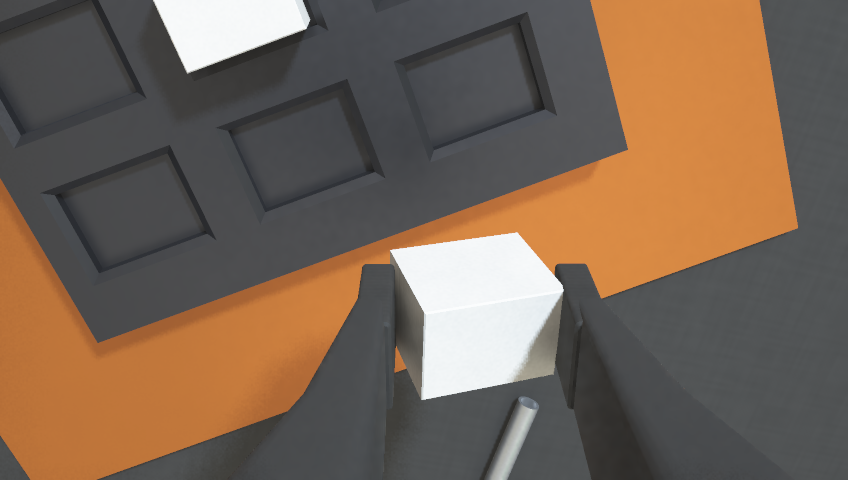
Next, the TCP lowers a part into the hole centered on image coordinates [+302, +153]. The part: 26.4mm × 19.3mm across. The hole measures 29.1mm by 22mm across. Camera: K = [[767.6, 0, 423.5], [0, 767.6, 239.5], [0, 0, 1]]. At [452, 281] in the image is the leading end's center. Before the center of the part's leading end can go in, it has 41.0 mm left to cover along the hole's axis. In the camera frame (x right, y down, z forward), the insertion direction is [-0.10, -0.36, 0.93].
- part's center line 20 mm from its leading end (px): [489, 339]
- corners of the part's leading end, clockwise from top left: [389, 249], [516, 231], [508, 310], [389, 331]
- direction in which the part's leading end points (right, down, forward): [-0.30, -0.48, 0.82]
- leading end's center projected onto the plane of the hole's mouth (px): [430, 215]
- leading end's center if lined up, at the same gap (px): [291, 207]
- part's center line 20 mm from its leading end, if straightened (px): [467, 327]

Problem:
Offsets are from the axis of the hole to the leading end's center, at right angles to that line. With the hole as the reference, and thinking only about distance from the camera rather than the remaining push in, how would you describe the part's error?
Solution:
Further from the camera than the target

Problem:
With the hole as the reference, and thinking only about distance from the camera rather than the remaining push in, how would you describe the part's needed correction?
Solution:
Closer to the camera

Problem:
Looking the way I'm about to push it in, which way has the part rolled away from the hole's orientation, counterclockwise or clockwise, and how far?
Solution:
Clockwise, 19°.

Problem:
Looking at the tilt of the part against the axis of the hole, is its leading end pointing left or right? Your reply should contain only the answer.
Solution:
left

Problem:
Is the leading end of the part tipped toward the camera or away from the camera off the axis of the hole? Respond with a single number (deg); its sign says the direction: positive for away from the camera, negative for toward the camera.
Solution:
-10

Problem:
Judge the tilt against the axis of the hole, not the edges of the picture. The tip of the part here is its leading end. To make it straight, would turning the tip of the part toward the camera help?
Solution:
No
